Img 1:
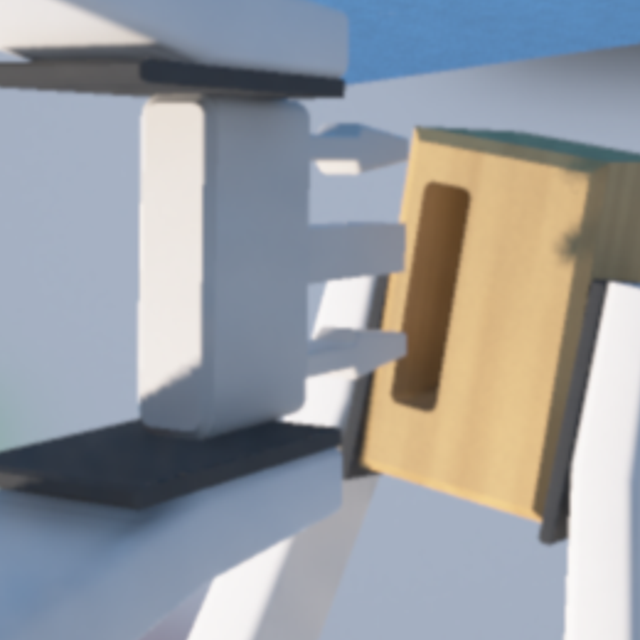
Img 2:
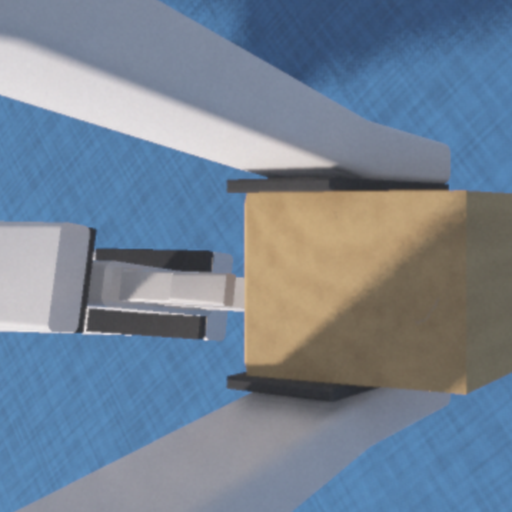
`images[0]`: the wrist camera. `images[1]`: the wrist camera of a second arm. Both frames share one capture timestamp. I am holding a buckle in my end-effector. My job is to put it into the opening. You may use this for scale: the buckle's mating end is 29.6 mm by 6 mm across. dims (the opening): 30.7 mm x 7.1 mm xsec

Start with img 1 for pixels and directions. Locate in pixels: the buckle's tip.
(385, 246)
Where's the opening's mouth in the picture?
(430, 296)
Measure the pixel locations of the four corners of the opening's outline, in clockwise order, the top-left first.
(425, 179), (472, 189), (435, 415), (388, 401)
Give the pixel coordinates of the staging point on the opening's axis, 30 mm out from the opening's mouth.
(316, 315)
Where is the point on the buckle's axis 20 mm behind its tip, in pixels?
(301, 254)
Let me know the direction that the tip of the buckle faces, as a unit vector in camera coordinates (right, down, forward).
[0.49, 0.00, 0.87]
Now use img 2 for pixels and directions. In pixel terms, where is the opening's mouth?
(325, 311)
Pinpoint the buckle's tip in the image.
(266, 295)
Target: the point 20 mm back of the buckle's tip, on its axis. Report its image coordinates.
(186, 291)
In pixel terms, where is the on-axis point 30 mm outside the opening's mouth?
(193, 304)
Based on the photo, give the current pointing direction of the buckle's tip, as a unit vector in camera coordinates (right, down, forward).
[0.92, 0.00, -0.40]
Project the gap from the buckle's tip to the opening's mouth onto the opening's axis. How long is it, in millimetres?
18 mm
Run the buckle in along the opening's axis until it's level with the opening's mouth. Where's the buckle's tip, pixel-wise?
(348, 298)
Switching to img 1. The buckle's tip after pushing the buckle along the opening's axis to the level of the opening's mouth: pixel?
(450, 239)
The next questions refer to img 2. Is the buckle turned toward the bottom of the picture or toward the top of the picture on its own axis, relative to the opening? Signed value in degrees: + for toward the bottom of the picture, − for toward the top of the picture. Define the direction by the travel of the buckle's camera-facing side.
-9
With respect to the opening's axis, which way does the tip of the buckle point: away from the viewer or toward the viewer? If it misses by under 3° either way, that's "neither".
neither
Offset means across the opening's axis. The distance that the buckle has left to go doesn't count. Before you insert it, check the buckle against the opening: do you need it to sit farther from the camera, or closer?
Closer
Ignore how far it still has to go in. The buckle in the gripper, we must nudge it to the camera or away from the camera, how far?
To the camera, 8 mm.
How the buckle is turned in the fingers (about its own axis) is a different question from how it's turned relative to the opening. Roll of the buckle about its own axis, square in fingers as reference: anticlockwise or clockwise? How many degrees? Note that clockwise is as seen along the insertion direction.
0°
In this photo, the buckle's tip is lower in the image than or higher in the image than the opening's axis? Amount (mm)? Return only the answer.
3 mm higher
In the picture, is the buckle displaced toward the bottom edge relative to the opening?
No
